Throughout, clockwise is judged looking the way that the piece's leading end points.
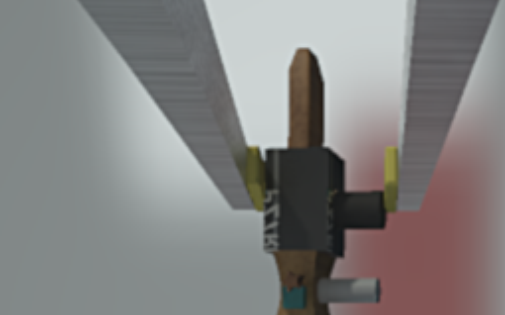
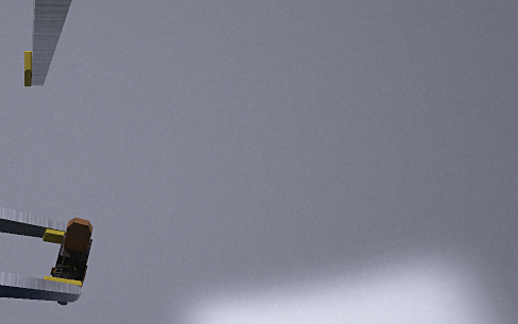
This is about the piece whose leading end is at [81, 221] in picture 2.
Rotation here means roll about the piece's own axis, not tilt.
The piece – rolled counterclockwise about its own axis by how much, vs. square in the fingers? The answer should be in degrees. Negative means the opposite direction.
+13
